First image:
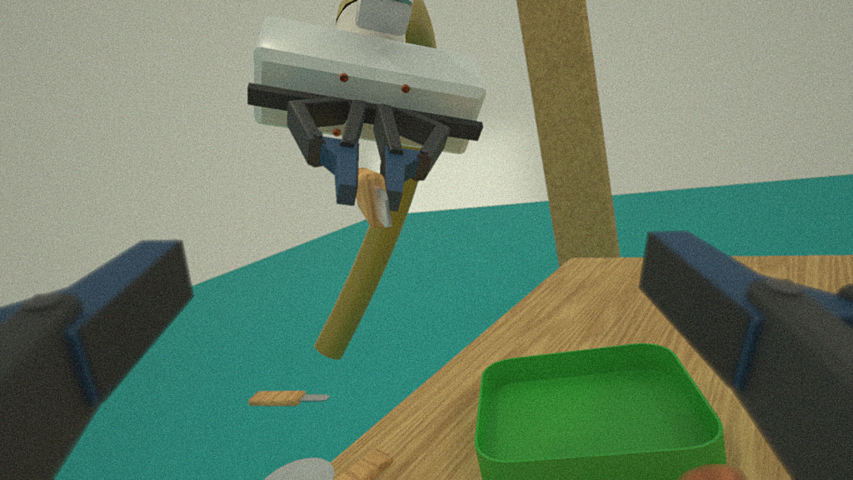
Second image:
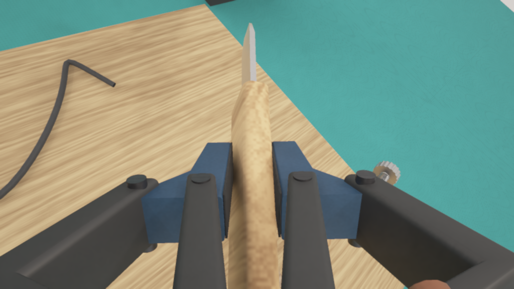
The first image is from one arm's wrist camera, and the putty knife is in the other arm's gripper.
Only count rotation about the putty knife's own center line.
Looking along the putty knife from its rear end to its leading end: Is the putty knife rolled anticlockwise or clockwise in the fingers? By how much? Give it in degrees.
clockwise, 16 degrees
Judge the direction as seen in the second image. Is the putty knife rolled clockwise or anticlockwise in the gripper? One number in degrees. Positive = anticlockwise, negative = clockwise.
-16
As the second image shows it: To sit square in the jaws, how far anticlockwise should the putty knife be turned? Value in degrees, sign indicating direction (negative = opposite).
16
